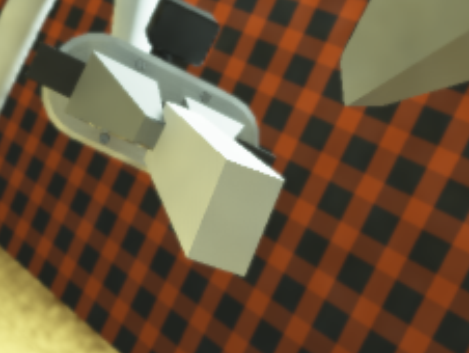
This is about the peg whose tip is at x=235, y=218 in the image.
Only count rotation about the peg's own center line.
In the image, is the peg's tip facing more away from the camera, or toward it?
toward

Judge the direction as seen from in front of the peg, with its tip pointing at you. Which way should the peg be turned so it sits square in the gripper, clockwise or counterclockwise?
clockwise

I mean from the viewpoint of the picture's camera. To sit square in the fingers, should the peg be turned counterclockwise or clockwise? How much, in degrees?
5 deg clockwise

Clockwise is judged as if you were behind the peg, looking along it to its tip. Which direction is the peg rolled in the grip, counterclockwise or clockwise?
clockwise
